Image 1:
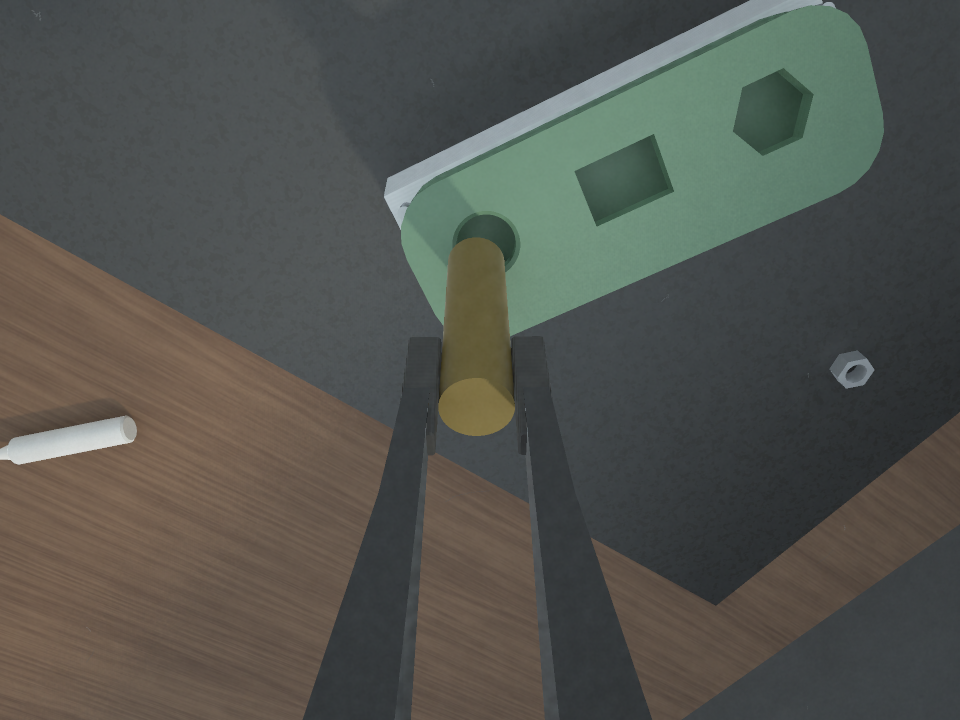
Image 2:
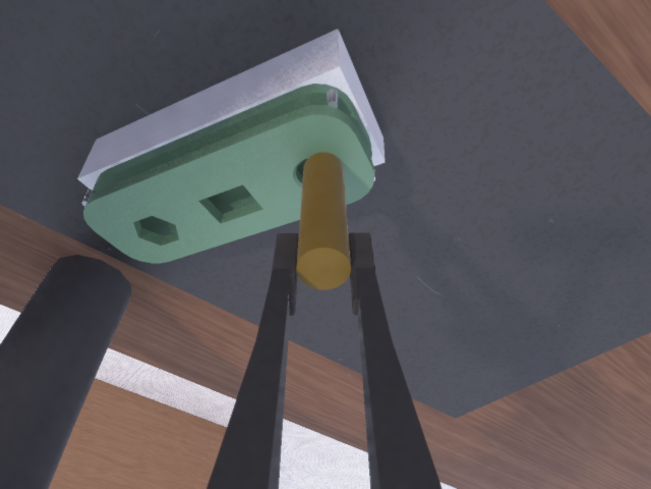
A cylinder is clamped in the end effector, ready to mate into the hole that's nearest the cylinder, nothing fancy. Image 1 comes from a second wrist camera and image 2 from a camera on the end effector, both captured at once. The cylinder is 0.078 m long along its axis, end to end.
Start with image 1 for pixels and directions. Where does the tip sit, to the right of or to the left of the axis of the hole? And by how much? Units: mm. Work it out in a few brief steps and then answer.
Tip at [476, 262], hole at [486, 245]
Gap along the axis ≈ 2.7 mm
Pushed straight in, it lands at [476, 261]
Its miss has a component of 10.1 px to the left
Scale that way ≈ 2.79 px/mm
Offset = 10.1 / 2.79 = 3.6 mm
Answer: 3.6 mm left
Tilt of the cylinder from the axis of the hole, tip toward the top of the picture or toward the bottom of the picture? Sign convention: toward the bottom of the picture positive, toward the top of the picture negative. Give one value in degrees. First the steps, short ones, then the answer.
Tip at [476, 262]
50 mm back along its center line: [476, 345]
If it were straight, that would be at [475, 304]
The difference has a component of 42.0 px toward the bottom of the picture
At about 3.25 px/mm, that's 42.0 / 3.25 = 12.9 mm
Its back end leans asin(12.9 / 50) = 15° that way, so its tip points toward the top of the picture
Answer: -15
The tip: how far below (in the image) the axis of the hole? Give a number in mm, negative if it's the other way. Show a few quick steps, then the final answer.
Tip at [476, 262], hole at [486, 245]
Gap along the axis ≈ 2.7 mm
Pushed straight in, it lands at [476, 261]
Its miss has a component of 15.9 px toward the bottom of the picture
Scale that way ≈ 2.75 px/mm
Offset = 15.9 / 2.75 = 5.8 mm
Answer: 5.8
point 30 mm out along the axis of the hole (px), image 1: [487, 265]
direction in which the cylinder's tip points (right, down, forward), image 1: [0.00, -0.60, 0.80]
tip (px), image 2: [323, 170]
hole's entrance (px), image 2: [316, 175]
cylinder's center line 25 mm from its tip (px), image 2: [323, 195]
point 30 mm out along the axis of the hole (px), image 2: [316, 218]
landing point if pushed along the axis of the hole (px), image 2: [323, 166]
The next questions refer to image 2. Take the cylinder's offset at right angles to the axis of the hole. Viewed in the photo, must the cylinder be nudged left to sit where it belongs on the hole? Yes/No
Yes
